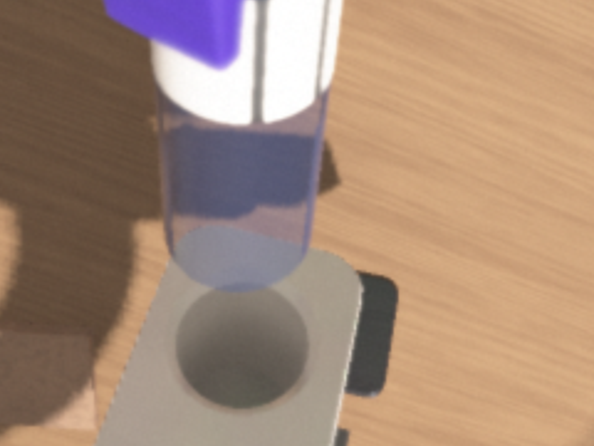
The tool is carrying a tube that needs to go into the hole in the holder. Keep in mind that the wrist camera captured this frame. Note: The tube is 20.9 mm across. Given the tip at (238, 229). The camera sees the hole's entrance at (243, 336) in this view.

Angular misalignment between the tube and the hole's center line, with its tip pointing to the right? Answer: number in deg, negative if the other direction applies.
1

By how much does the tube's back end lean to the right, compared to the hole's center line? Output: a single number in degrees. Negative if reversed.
-1

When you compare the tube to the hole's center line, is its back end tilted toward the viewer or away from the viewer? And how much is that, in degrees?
1° toward

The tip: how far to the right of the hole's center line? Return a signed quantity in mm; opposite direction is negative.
-1.8

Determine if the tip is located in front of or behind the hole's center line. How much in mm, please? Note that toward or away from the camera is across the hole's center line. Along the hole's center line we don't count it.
1.1 mm behind

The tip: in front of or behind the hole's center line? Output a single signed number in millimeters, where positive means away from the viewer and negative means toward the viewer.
1.1
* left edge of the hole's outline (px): (175, 332)
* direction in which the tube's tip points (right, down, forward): [-0.06, 0.75, 0.66]
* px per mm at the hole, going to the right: 6.2

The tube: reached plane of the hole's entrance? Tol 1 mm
no
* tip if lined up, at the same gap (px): (250, 236)
